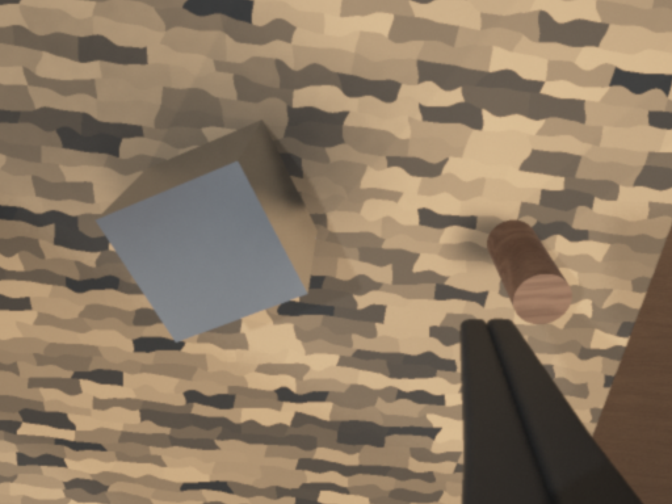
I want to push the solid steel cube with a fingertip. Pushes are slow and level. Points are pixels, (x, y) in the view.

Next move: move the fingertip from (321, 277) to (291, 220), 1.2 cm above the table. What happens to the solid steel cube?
It slides, and turns counterclockwise by about 15° (seen from above).
